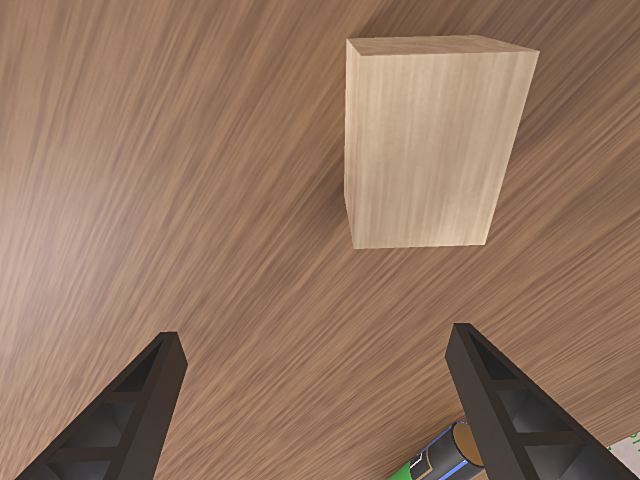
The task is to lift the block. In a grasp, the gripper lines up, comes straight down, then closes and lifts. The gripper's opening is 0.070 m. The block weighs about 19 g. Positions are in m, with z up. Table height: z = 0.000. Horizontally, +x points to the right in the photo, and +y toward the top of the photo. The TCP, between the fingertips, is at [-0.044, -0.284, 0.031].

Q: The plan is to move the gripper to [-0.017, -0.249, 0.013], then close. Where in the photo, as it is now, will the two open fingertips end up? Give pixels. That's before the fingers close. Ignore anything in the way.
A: [284, 198] and [562, 191]

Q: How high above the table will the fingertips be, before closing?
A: 0.013 m

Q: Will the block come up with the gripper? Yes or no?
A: Yes
